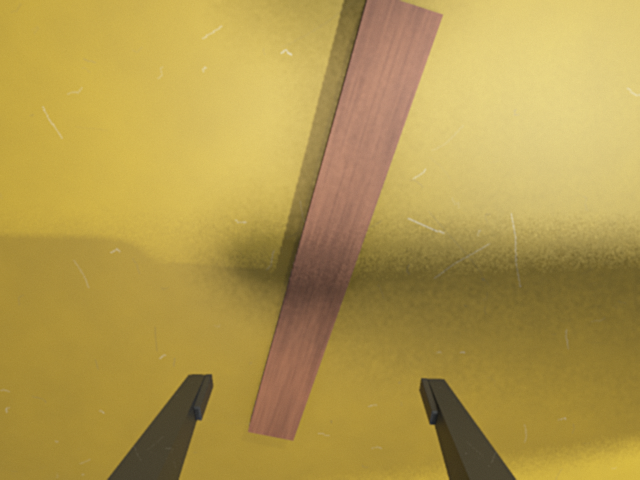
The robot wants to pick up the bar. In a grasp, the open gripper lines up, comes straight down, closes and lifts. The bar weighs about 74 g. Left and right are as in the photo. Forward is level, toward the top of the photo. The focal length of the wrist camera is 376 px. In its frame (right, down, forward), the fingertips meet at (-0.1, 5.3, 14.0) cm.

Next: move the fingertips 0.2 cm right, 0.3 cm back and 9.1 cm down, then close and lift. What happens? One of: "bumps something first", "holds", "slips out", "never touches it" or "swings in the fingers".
holds

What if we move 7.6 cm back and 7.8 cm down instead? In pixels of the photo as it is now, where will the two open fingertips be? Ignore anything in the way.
(258, 378) and (378, 381)

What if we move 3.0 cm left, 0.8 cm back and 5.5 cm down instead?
(185, 310) and (335, 313)

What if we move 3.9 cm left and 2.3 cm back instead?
(122, 422) and (316, 426)

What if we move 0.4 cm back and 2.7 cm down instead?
(230, 341) and (404, 344)

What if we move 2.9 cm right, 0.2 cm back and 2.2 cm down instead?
(295, 344) and (474, 347)

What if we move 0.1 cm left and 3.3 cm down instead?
(230, 324) and (400, 328)

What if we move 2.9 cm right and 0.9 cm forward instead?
(289, 361) and (501, 365)

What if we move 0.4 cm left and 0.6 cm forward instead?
(199, 367) and (409, 371)
